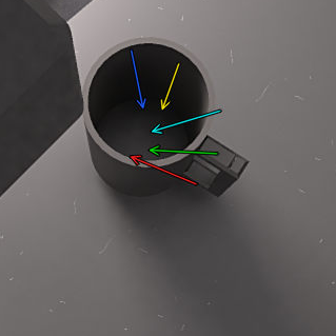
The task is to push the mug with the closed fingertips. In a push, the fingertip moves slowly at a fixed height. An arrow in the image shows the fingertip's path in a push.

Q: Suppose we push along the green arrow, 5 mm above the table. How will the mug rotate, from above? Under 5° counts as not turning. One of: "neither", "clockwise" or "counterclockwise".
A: neither
